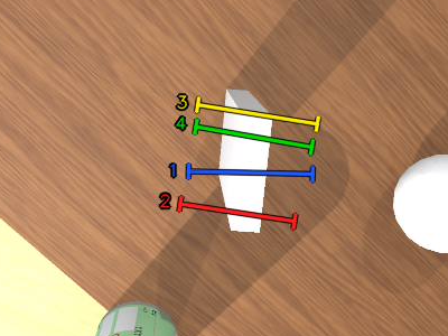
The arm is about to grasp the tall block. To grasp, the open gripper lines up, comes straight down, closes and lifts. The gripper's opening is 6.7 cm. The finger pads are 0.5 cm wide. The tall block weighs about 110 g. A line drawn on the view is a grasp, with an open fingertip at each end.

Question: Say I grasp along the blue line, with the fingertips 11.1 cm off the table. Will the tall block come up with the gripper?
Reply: Yes.
